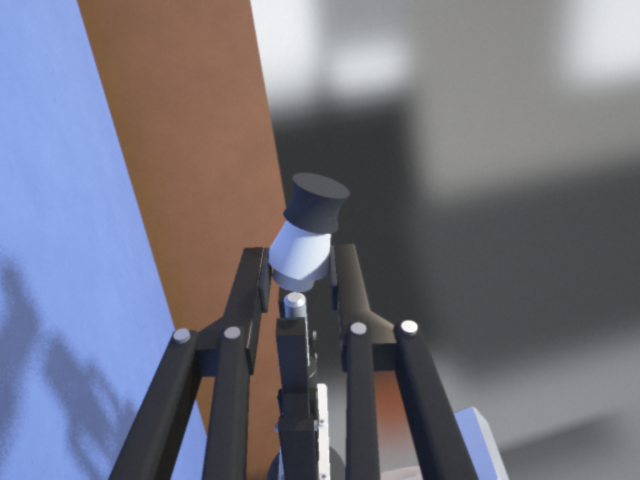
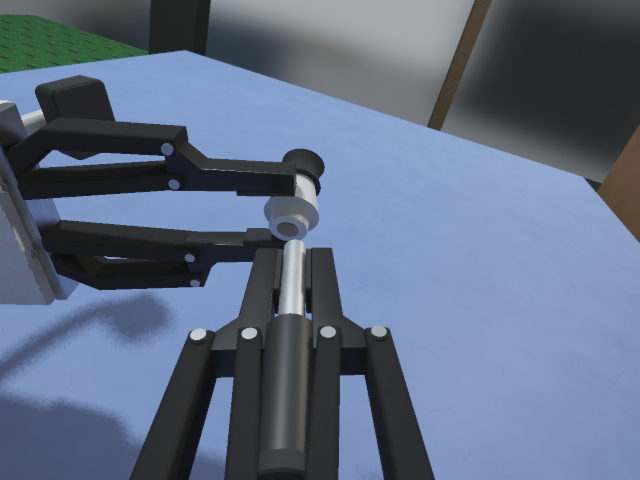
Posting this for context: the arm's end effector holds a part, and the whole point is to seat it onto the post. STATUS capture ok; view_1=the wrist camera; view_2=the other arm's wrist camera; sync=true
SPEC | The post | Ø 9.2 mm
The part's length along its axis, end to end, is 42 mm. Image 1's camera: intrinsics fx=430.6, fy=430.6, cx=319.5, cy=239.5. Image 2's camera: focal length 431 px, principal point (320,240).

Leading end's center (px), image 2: (287,229)
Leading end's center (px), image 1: (292,279)
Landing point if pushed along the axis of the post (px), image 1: (294,302)
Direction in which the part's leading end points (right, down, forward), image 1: [-0.28, 0.86, 0.44]
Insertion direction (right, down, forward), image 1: [0.03, 0.80, 0.60]
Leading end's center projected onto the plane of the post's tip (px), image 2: (286,246)
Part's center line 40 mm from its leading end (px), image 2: (302,168)
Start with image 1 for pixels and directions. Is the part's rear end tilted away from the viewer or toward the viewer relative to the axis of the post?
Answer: Away
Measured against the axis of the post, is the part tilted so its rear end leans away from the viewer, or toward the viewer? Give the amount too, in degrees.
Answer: Away, 8 degrees
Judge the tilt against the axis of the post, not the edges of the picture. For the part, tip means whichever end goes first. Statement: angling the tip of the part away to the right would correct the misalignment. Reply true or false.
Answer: true
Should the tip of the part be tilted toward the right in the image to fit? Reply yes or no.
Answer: yes
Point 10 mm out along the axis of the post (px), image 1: (293,279)
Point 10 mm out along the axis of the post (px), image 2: (295,233)
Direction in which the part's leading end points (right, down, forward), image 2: [-0.14, 0.77, -0.62]
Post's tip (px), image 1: (294,296)
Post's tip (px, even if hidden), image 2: (295,246)
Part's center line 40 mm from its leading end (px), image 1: (319,190)
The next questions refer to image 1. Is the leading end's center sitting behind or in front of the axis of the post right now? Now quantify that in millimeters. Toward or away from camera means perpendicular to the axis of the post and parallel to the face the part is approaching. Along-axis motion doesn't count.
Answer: In front, 3.6 mm
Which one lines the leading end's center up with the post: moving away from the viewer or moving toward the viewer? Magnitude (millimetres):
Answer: Away, 3.6 mm
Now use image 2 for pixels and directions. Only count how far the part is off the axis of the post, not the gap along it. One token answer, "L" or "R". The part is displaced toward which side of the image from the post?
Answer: L
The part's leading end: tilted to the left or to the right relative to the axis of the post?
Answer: Left
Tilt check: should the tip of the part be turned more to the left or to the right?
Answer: right
